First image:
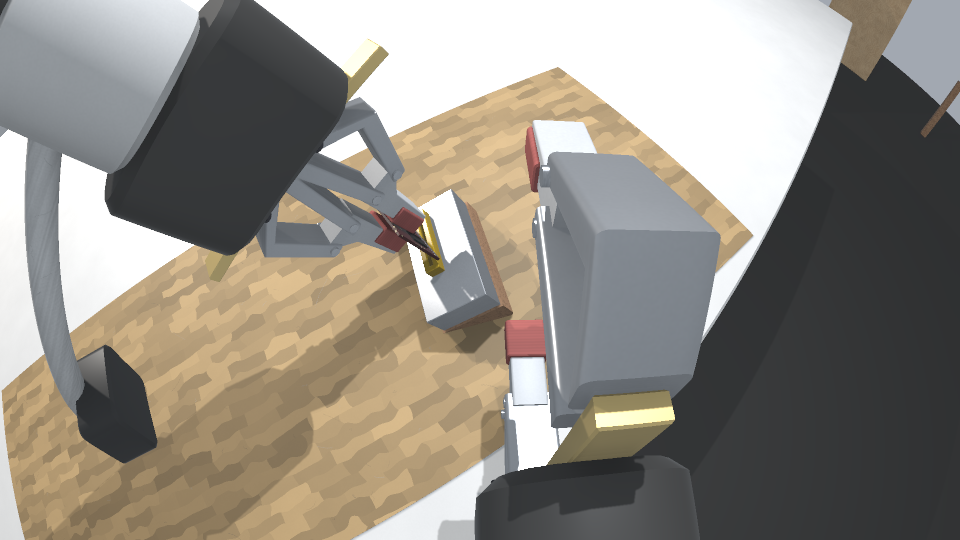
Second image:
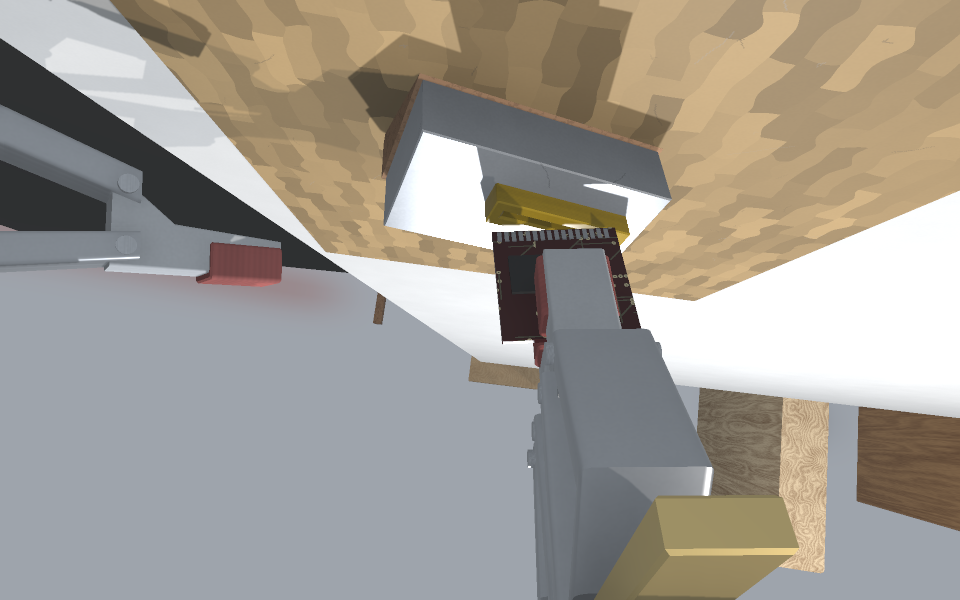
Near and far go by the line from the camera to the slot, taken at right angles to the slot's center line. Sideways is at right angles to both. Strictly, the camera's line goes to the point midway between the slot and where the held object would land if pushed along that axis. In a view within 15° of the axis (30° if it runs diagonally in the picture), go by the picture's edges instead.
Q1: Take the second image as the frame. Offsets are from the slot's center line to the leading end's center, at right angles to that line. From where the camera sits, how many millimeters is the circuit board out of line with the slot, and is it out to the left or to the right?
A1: 1.8 mm, to the left

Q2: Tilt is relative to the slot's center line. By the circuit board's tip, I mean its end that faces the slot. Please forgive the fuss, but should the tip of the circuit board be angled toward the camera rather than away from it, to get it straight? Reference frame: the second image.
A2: Yes

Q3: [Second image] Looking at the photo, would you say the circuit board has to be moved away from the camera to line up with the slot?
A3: Yes

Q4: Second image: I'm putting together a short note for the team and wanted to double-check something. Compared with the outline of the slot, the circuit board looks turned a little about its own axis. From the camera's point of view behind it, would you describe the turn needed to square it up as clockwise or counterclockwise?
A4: Clockwise

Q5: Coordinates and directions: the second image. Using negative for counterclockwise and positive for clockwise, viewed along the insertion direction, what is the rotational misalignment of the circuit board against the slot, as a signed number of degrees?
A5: -21.2°

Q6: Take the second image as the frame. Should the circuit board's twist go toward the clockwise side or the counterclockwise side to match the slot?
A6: clockwise
